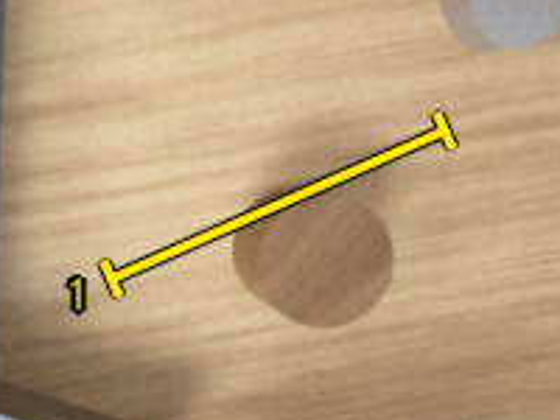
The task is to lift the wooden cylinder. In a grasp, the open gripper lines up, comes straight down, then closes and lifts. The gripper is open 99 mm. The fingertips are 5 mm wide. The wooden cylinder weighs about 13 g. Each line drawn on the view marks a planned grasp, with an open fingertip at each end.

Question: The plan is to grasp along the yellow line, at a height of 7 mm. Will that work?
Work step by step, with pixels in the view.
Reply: Open fingertips: [111, 278] and [444, 130]
Way in: clear.
The fingers overlap it by 15 mm from their tips.
They meet a corner or a slope.
That's too steep for friction to hold.
Answer: No
